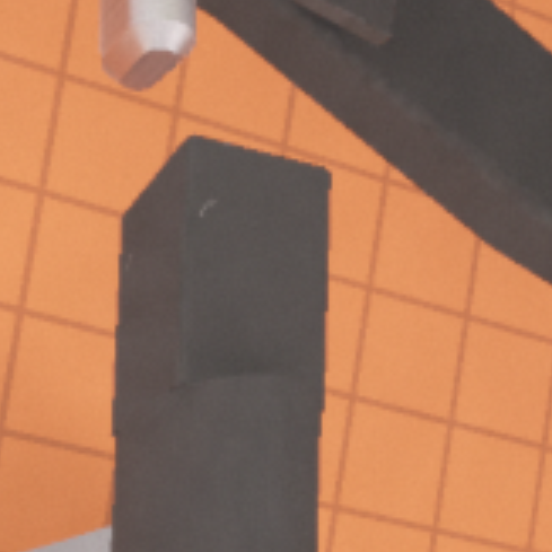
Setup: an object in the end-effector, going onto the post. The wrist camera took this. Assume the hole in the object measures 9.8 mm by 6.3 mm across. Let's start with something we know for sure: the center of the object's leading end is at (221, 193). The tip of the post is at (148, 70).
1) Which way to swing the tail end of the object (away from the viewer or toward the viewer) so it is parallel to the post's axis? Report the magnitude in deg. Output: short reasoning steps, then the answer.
Leading end at (221, 193)
20 mm back along its center line: (212, 440)
If it were straight, that would be at (230, 442)
The difference has a component of 1.7 px toward the viewer
At about 3.17 px/mm, that's 1.7 / 3.17 = 0.5 mm
Its tail end leans asin(0.5 / 20) = 1° that way, so its leading end points away from the viewer
Answer: 1° away
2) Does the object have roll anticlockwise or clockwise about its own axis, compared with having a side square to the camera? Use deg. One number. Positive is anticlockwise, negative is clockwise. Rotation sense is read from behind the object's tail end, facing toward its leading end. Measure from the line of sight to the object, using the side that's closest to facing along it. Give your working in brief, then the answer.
Across its leading end, its midline runs from (150, 176) to (289, 209)
Square to the camera, that would run from (146, 190) to (297, 196)
So it's rolled about 23° clockwise
Answer: -23
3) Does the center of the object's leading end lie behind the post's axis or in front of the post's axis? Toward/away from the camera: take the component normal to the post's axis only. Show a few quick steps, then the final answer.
Leading end at (221, 193), post at (148, 70)
Gap along the axis ≈ 7.7 mm
Pushed straight on, it lands at (218, 100)
Its miss has a component of 31.8 px away from the viewer
Scale that way ≈ 6.81 px/mm
Offset = 31.8 / 6.81 = 4.7 mm
Answer: behind
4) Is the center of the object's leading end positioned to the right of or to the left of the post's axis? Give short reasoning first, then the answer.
Leading end at (221, 193), post at (148, 70)
Gap along the axis ≈ 7.7 mm
Pushed straight on, it lands at (218, 100)
Its miss has a component of 69.0 px to the right
Scale that way ≈ 12.89 px/mm
Offset = 69.0 / 12.89 = 5.4 mm
Answer: right
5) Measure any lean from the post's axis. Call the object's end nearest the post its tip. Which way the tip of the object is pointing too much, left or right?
It points too much to the right.
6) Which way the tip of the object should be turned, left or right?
It should be turned to the left.
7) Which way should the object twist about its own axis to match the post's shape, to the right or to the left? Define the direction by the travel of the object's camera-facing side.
right
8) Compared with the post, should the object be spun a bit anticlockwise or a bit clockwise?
clockwise
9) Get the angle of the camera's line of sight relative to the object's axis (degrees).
64
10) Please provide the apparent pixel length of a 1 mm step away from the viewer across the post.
7.2
